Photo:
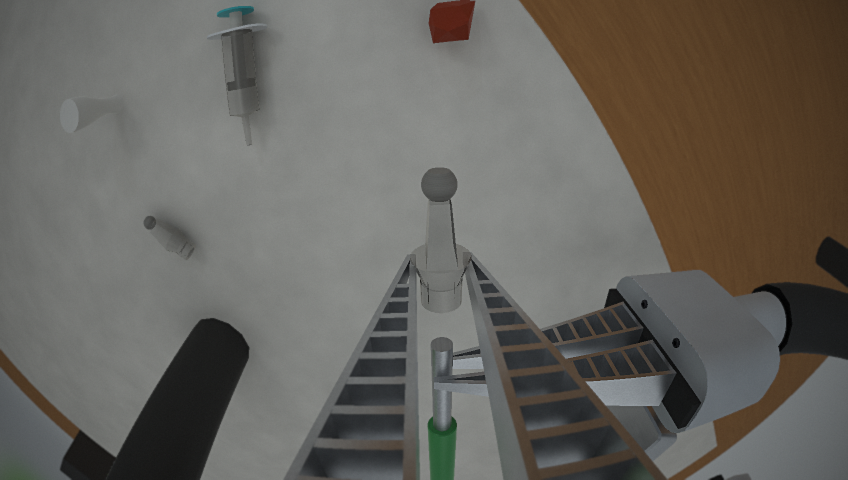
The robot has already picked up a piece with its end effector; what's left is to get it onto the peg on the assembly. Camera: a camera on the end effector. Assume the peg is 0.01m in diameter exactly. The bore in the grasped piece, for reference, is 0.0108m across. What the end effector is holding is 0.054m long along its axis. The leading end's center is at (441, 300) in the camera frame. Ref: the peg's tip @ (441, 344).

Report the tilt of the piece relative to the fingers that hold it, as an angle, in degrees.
87°
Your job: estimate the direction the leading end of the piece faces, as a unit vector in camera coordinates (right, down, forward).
[0.04, 0.88, 0.47]
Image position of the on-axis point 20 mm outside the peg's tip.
(441, 307)
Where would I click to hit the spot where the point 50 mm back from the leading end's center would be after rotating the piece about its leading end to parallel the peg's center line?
(439, 180)
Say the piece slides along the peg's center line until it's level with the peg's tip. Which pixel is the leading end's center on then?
(441, 343)
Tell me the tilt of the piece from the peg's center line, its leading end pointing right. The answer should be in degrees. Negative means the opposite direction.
0
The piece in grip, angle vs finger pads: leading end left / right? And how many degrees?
0°
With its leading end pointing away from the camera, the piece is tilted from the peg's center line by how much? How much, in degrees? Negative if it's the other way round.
3
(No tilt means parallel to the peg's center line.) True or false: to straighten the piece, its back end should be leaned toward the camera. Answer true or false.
false
